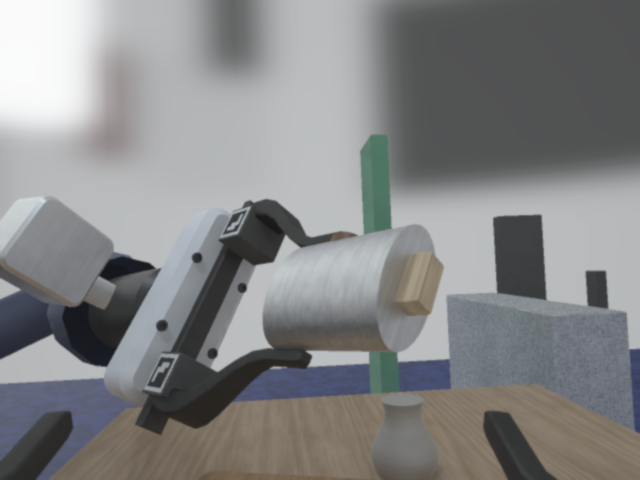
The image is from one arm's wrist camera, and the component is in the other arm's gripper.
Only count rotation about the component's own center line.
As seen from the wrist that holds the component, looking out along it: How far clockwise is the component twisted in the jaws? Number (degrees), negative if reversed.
-4
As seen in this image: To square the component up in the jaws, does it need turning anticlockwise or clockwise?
anticlockwise
